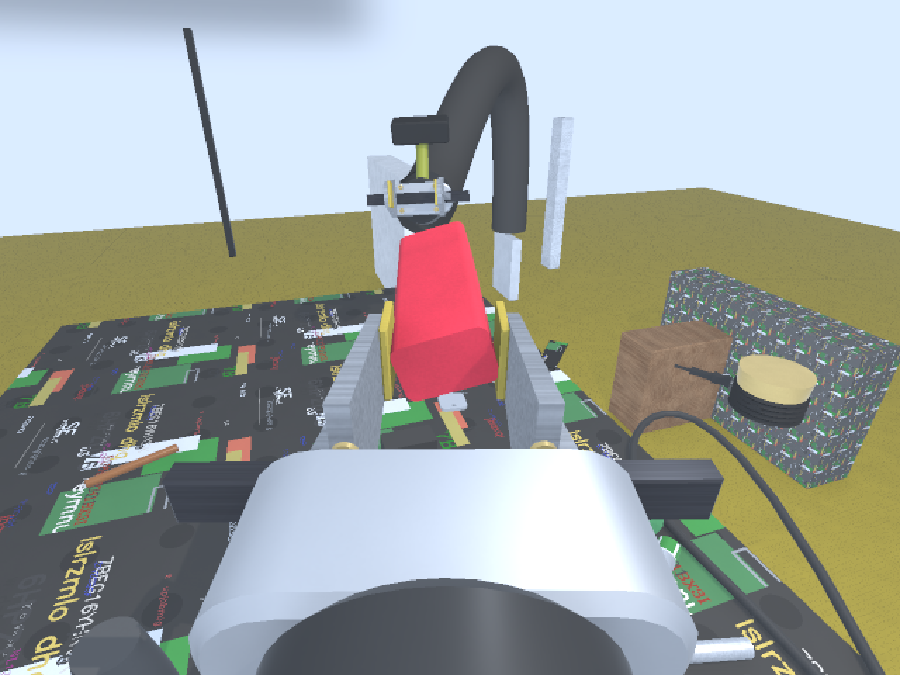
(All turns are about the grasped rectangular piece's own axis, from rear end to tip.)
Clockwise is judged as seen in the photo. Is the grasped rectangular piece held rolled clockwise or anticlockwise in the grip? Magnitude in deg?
Anticlockwise, 17 deg
